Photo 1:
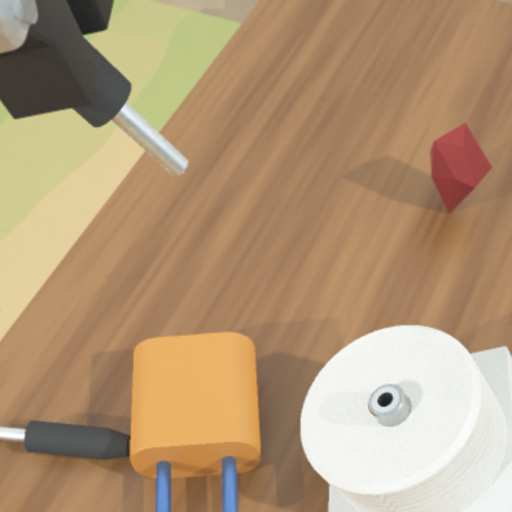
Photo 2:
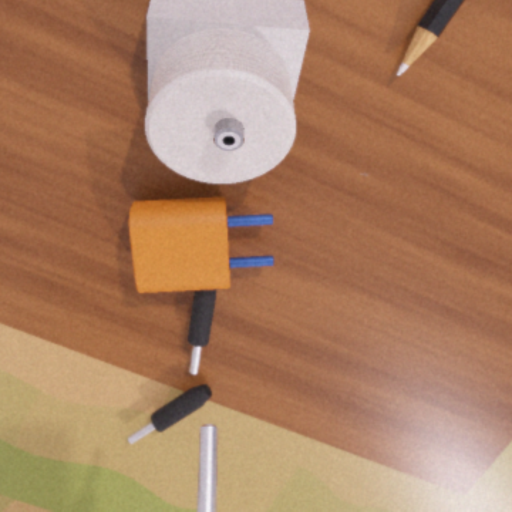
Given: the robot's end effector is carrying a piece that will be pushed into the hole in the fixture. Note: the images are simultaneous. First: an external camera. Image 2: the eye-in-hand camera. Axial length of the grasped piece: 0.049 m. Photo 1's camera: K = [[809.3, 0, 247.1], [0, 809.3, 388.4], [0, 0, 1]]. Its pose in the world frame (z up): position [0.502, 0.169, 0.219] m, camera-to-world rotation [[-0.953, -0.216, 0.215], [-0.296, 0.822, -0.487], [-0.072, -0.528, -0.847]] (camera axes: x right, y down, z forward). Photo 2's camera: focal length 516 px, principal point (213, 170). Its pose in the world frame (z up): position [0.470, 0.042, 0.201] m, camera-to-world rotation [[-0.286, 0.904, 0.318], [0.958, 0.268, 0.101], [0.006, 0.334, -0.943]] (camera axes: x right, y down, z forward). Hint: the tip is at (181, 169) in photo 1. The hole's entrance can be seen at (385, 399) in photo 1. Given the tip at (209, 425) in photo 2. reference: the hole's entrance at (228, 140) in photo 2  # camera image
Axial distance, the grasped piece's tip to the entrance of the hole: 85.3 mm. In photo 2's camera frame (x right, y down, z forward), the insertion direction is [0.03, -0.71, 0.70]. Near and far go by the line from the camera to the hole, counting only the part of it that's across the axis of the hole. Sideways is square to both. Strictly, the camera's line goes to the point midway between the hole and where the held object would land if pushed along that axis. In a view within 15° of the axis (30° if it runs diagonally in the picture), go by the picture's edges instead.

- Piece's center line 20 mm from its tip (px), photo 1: (102, 96)
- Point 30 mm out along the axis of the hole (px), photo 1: (335, 336)
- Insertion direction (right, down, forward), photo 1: [0.50, 0.49, 0.71]
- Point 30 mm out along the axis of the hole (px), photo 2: (227, 211)
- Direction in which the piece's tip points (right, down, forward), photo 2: [0.02, -0.81, 0.59]
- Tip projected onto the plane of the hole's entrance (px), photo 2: (218, 152)
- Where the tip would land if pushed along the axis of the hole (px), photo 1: (364, 394)
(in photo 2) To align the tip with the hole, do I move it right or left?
Right
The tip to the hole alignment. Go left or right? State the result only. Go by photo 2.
Right
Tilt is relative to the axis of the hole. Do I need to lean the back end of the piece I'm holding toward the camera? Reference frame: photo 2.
Yes.
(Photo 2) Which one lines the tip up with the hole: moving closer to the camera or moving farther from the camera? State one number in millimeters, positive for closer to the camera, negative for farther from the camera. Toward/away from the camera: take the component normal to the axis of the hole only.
5.4
